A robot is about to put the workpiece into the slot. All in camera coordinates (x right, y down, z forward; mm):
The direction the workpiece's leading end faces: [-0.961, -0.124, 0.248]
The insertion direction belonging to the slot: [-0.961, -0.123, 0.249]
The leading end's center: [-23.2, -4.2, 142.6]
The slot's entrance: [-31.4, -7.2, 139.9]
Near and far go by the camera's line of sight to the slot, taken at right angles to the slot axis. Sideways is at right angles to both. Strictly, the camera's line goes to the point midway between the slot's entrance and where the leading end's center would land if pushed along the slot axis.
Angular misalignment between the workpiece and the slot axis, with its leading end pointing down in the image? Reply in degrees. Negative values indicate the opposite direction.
0
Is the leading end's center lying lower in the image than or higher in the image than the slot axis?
lower
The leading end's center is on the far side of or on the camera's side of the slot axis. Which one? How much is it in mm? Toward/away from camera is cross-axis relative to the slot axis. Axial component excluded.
far side, 4.7 mm
